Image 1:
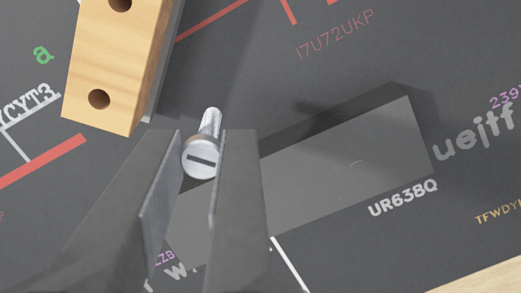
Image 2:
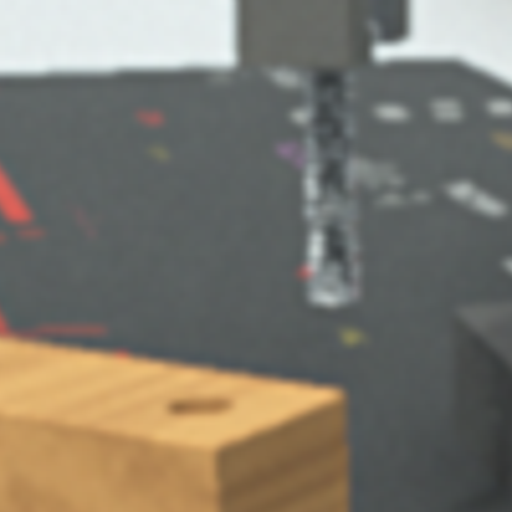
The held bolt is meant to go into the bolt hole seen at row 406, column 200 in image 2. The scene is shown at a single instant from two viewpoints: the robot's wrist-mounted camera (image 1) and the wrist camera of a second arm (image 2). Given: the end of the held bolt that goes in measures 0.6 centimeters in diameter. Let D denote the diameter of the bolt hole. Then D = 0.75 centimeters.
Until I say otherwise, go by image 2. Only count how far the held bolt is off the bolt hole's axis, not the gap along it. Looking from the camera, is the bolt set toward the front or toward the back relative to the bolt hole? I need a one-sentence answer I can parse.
It is set toward the back.
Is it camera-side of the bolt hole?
No.
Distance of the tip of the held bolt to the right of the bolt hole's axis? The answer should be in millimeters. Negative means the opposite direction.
15.6
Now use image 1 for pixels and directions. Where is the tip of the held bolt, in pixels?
(213, 115)
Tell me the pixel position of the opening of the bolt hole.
(99, 99)
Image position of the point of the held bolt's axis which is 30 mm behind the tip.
(203, 152)
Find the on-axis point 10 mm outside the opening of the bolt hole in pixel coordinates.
(88, 109)
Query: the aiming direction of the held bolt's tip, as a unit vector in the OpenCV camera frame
[0.00, -0.41, 0.91]
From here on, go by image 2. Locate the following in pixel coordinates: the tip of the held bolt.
(334, 299)
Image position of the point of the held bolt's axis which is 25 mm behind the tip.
(329, 101)
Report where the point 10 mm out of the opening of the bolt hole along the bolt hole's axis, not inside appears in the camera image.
(197, 318)
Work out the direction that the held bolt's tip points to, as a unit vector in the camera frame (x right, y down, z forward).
[-0.02, 0.97, 0.24]
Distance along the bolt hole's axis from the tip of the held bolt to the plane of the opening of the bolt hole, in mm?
3.1 mm
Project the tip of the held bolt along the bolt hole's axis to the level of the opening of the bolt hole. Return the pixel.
(334, 323)
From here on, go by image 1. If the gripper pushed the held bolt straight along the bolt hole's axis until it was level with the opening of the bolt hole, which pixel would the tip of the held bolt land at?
(213, 111)
